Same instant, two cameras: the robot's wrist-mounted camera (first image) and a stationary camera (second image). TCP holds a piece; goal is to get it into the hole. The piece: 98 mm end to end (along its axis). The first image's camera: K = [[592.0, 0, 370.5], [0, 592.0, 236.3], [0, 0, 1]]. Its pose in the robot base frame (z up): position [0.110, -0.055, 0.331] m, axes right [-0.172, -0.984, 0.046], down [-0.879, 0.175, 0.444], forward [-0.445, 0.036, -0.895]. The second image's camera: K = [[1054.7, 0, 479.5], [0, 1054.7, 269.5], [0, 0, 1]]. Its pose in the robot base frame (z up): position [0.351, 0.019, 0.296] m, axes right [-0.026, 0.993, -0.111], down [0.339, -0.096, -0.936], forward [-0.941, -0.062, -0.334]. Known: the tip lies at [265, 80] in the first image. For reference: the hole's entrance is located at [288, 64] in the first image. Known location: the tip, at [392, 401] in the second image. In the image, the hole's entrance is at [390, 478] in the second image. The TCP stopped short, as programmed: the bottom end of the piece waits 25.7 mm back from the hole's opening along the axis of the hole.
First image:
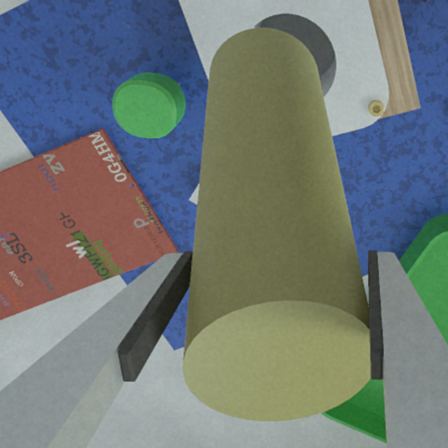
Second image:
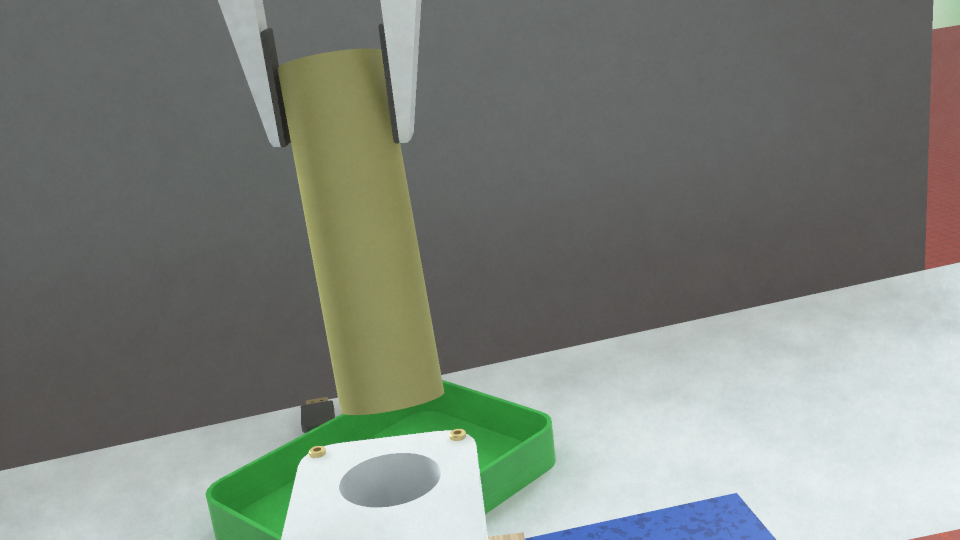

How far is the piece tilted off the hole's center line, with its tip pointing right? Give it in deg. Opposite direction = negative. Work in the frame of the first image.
-7
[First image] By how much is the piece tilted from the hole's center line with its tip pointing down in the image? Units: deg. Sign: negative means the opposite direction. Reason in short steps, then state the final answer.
Tip at [265, 80]
50 mm back along its center line: [271, 185]
If it were straight, that would be at [237, 131]
The difference has a component of 57.8 px down in the image
At about 4.57 px/mm, that's 57.8 / 4.57 = 12.6 mm
Its tail end leans asin(12.6 / 50) = 15° that way, so its tip points up in the image
Final answer: -15
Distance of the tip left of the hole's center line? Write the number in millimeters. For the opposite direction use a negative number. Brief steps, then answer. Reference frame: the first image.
Tip at [265, 80], hole at [288, 64]
Gap along the axis ≈ 25.7 mm
Pushed straight in, it lands at [274, 63]
Its miss has a component of 14.4 px left
Scale that way ≈ 3.16 px/mm
Offset = 14.4 / 3.16 = 4.6 mm
Final answer: 4.6
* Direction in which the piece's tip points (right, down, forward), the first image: [-0.16, -0.65, 0.74]
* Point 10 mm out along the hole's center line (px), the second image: [385, 449]
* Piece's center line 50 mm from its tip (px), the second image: [361, 229]
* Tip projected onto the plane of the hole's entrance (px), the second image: [404, 479]
